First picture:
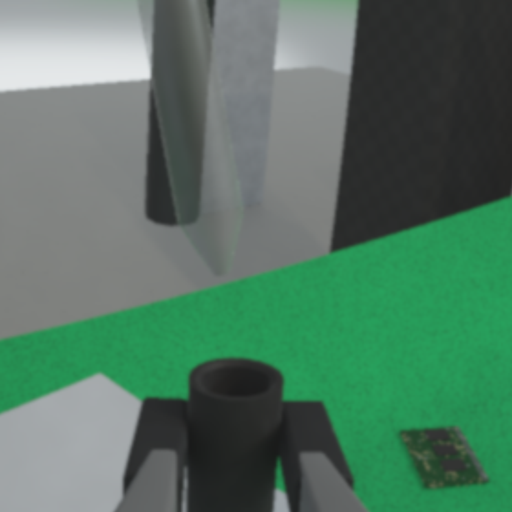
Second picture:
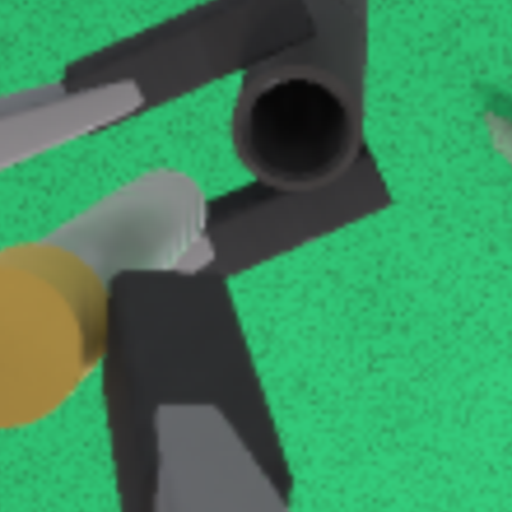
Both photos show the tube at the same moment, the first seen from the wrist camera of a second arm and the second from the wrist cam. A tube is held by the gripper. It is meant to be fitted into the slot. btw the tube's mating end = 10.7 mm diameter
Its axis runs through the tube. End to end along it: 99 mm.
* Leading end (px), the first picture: [221, 273]
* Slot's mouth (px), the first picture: [236, 377]
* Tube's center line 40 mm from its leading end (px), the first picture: [176, 30]
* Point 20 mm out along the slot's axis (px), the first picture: [240, 281]
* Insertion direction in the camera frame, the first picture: [-0.03, 0.99, 0.14]
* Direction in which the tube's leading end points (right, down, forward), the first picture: [0.18, 0.98, 0.07]
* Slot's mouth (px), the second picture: [297, 128]
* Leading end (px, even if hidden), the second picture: [173, 202]
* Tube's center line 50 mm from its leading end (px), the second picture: [106, 259]
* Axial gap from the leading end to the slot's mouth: 26.3 mm
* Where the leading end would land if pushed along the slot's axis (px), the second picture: [194, 141]
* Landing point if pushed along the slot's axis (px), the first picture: [216, 412]

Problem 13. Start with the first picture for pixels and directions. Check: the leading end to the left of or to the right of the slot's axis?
Left

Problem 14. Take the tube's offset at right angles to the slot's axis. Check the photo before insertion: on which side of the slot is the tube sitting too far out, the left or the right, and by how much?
The left, 3.4 mm

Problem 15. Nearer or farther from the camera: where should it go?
farther

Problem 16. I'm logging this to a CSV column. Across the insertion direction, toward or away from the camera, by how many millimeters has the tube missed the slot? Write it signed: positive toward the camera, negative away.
14.0

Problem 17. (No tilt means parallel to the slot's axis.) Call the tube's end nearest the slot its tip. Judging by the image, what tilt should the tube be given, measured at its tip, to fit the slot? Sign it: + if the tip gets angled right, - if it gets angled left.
-12°

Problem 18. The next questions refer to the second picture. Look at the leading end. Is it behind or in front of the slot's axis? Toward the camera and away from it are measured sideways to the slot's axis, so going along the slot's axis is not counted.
Behind

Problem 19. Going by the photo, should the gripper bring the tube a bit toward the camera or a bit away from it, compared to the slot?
A bit toward the camera, 5.3 mm.

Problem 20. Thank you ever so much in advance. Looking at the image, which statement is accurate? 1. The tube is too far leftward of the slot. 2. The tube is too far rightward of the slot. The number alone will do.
1

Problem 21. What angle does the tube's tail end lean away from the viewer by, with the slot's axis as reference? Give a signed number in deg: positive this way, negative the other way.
-12

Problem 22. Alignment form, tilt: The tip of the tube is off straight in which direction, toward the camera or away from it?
The tip is off straight by 12° away from the camera.
